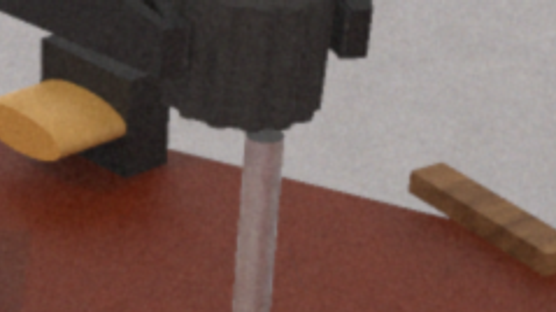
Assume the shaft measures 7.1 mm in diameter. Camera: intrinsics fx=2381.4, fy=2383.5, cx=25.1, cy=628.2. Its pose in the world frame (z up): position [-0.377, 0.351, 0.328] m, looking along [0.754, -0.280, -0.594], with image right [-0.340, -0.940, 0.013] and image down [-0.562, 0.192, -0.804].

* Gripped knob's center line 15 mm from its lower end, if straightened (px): (245, 18)
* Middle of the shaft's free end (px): (264, 134)

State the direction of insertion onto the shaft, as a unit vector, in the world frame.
[0.00, 0.00, -1.00]

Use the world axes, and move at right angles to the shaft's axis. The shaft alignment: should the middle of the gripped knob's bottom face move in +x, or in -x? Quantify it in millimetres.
-x, 2 mm
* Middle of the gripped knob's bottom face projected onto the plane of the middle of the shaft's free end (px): (237, 134)
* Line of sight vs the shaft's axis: 65°

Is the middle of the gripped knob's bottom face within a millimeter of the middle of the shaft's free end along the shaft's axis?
No
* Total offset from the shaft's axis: 5 mm
